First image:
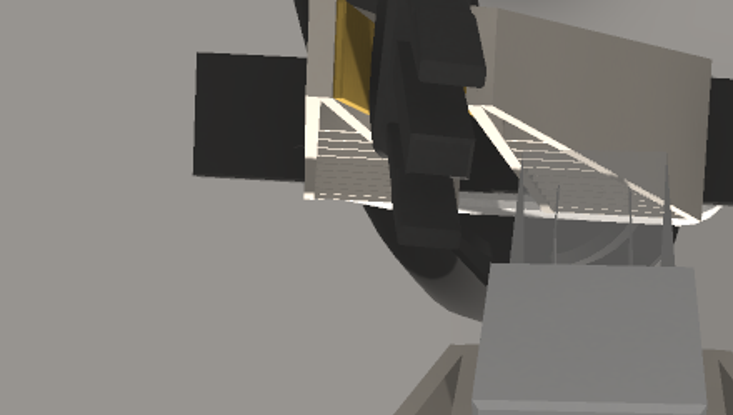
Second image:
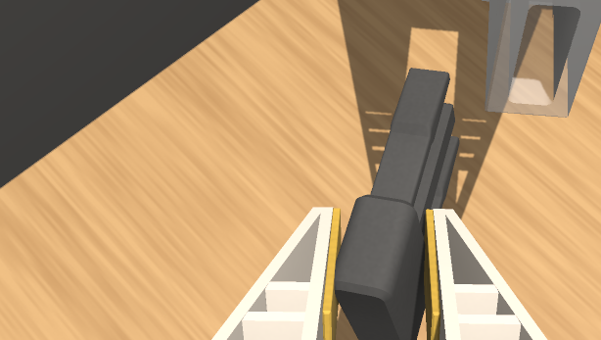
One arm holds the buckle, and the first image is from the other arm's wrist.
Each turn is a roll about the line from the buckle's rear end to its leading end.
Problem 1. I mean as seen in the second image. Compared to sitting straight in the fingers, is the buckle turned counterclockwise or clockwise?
counterclockwise

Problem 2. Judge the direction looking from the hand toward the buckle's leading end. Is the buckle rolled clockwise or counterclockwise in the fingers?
counterclockwise
